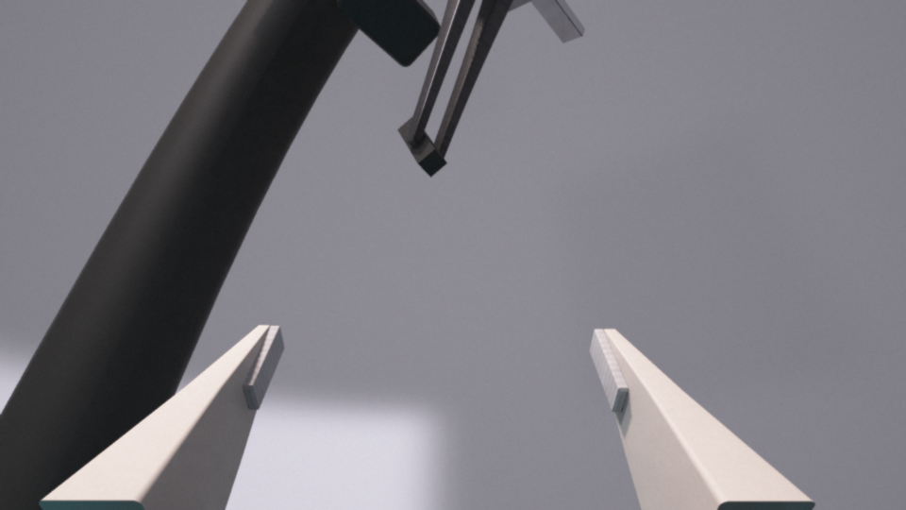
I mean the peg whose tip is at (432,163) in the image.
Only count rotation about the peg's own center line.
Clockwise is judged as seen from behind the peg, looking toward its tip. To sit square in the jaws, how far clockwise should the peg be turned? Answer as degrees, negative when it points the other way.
+9
